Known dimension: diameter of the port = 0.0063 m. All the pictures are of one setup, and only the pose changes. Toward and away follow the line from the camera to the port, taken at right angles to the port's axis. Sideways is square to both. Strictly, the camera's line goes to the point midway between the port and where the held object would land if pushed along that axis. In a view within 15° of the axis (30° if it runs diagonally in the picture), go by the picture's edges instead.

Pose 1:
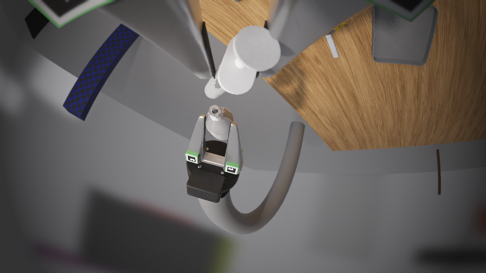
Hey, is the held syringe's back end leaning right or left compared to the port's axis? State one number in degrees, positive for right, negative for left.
11
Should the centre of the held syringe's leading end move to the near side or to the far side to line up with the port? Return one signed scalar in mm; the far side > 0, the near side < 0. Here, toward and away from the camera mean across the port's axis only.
-2
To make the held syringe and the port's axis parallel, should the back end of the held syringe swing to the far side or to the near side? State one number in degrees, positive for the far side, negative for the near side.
19
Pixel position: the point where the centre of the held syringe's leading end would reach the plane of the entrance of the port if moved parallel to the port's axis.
[215, 108]

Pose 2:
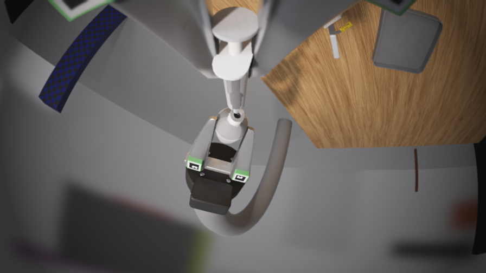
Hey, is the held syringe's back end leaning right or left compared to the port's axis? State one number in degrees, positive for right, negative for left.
-8
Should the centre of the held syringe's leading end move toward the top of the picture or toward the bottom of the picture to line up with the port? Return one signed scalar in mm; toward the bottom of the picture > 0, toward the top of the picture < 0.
2
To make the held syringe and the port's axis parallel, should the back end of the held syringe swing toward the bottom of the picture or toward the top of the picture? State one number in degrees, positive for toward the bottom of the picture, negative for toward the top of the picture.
2
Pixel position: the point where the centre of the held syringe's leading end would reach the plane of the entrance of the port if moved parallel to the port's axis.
[235, 112]

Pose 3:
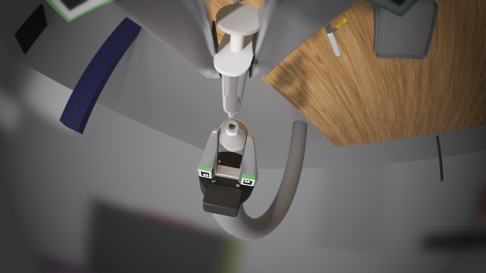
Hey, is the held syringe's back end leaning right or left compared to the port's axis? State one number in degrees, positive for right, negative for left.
3
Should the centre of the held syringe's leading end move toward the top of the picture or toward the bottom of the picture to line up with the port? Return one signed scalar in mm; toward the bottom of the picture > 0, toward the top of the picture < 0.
3
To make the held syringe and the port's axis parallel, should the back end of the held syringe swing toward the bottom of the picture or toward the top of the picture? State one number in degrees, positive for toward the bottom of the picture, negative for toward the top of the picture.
4
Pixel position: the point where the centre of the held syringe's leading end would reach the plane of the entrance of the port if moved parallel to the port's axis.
[232, 122]

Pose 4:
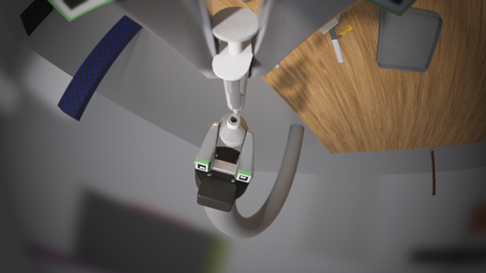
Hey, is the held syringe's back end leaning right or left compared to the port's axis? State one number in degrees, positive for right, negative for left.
-2
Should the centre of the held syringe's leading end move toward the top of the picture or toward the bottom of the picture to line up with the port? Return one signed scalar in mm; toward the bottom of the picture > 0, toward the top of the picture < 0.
0
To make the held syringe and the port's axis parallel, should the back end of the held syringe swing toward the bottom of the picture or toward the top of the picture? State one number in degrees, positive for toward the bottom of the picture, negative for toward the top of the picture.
0
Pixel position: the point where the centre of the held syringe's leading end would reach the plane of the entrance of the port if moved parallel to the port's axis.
[235, 119]

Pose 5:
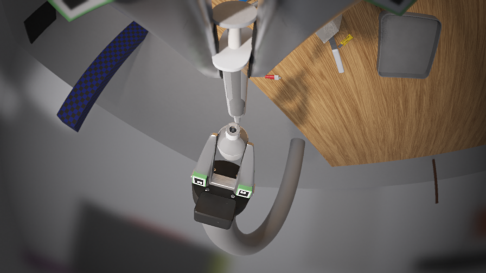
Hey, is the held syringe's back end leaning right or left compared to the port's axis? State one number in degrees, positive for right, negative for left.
-3
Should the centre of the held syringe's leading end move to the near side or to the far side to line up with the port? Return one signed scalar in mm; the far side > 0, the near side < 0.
-2
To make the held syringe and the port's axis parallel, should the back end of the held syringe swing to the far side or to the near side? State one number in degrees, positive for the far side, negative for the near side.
-2
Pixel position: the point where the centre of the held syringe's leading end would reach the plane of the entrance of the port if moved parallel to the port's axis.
[236, 127]

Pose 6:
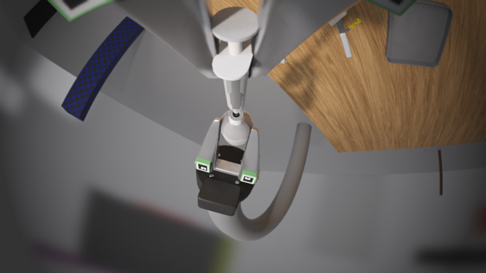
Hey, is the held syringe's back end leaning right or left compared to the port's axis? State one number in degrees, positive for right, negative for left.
0
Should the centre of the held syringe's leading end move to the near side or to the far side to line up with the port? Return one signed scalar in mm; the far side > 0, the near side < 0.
0
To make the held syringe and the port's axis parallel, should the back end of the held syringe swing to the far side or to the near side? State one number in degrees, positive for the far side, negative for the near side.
0
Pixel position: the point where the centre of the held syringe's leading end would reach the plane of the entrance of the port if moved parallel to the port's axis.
[236, 113]

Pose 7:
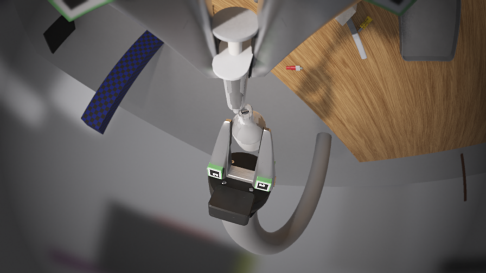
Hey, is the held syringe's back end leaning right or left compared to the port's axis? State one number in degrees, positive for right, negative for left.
5
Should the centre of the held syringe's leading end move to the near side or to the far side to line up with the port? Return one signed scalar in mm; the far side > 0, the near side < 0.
-2
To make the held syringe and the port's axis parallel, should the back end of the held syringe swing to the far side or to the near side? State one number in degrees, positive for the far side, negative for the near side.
7
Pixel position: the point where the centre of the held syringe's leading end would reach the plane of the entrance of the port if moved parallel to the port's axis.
[236, 111]

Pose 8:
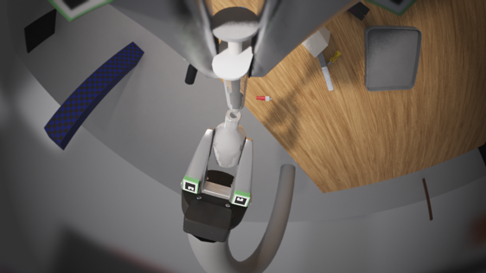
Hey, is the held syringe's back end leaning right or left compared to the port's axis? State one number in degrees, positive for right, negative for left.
-4
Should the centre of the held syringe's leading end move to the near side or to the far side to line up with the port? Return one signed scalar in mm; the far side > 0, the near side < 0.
0
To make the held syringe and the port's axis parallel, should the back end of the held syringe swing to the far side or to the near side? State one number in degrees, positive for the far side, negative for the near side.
18
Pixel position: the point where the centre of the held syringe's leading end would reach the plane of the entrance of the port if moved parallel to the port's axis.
[235, 114]
